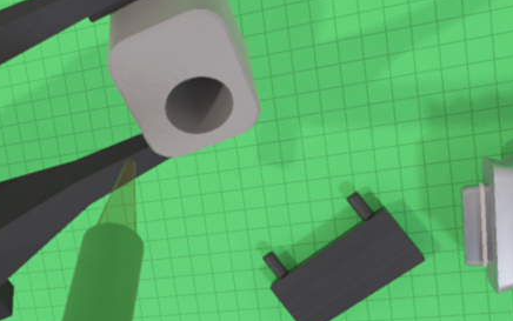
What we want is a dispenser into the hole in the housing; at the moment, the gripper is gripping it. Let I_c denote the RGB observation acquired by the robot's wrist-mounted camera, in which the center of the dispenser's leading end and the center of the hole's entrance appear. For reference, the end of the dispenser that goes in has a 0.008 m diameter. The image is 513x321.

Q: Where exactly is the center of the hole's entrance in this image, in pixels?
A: (198, 106)
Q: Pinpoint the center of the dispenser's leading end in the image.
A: (130, 163)
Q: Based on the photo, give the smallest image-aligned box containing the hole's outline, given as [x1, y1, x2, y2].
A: [164, 76, 233, 134]
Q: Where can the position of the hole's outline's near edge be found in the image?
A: (198, 76)
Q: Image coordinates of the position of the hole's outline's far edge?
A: (199, 133)
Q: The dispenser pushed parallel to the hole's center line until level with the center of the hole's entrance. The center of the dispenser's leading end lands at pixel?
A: (130, 85)
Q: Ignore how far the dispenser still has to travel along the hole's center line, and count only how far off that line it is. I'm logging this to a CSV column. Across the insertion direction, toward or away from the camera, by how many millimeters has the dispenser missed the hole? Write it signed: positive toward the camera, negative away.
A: 6.7
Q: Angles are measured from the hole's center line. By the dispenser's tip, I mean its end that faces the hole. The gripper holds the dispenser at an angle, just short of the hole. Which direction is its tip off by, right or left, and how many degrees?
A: Right, 7 degrees
